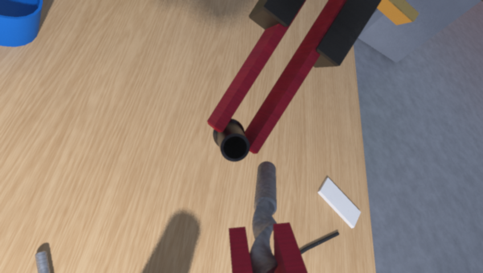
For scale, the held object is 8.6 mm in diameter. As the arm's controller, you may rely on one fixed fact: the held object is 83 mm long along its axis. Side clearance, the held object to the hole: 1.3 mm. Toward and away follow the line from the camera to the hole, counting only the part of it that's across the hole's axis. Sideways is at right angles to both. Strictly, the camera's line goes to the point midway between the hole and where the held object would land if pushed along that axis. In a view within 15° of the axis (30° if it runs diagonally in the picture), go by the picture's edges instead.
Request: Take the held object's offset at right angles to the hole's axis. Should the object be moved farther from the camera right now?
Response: No
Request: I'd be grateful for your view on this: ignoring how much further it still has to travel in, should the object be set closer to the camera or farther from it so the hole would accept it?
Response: closer
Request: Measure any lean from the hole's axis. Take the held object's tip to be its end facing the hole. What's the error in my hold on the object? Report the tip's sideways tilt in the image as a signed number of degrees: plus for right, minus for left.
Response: 13°
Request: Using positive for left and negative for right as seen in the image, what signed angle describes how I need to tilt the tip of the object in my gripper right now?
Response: 13°
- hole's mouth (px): (235, 147)
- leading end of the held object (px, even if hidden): (266, 169)
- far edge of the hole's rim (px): (240, 157)
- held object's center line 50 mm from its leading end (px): (264, 226)
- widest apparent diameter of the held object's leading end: 15 px
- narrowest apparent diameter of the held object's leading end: 13 px
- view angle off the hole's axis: 19°
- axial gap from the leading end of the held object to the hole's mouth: 3.5 mm
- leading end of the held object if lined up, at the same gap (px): (236, 149)
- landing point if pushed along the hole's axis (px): (265, 166)
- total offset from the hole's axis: 17.7 mm
